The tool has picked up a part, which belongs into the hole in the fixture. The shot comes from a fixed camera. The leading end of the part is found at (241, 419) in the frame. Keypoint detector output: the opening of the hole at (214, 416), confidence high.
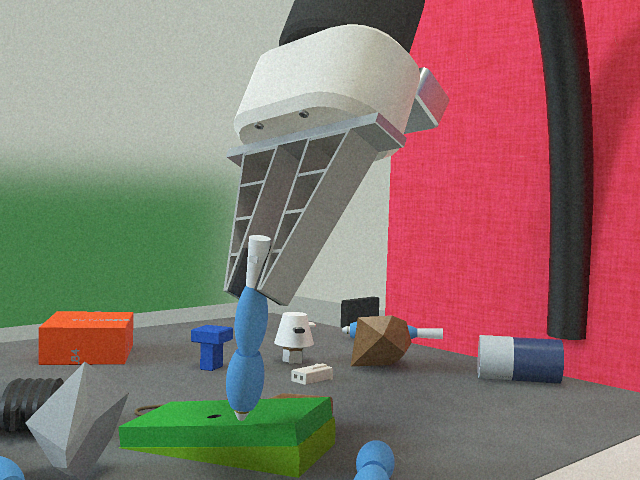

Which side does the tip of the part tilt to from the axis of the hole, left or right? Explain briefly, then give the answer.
Tip at (241, 419)
50 mm back along its center line: (250, 325)
If it were straight, that would be at (230, 319)
The difference has a component of 19.1 px right
At about 2.06 px/mm, that's 19.1 / 2.06 = 9.3 mm
Its rear end leans asin(9.3 / 50) = 11° that way, so its tip points left
So: left
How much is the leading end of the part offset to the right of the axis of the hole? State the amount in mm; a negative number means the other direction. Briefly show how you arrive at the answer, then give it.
Tip at (241, 419), hole at (214, 416)
Gap along the axis ≈ 3.3 mm
Pushed straight in, it lands at (241, 425)
Its miss has a component of 26.3 px right
Scale that way ≈ 1.96 px/mm
Offset = 26.3 / 1.96 = 13.4 mm
So: 13.4
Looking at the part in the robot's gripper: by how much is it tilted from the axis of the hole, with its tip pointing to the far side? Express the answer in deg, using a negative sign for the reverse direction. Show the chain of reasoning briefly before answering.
If it were straight, the part would be seen about 77° from end-on
It's seen about 62° from end-on
Its rear end leans 77 - 62 = 15° to the near side, so its tip points to the far side
So: 15
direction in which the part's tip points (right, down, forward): [-0.12, 0.96, 0.26]
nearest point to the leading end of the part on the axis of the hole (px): (213, 410)
